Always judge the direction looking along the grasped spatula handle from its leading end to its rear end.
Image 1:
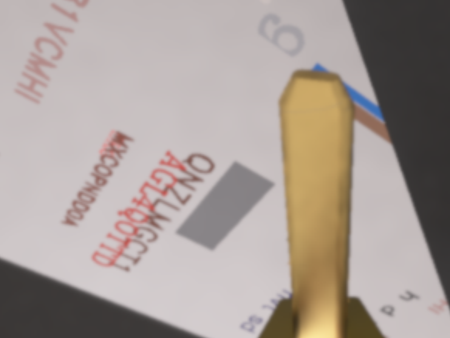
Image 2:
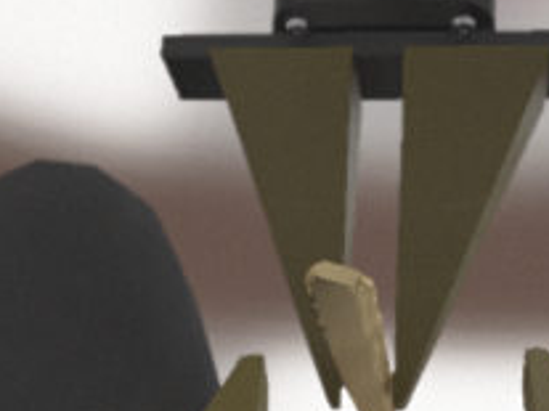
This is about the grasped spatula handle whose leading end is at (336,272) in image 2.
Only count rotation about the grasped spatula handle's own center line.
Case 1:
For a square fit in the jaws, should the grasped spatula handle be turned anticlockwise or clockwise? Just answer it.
Anticlockwise
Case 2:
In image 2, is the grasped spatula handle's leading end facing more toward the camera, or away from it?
Toward
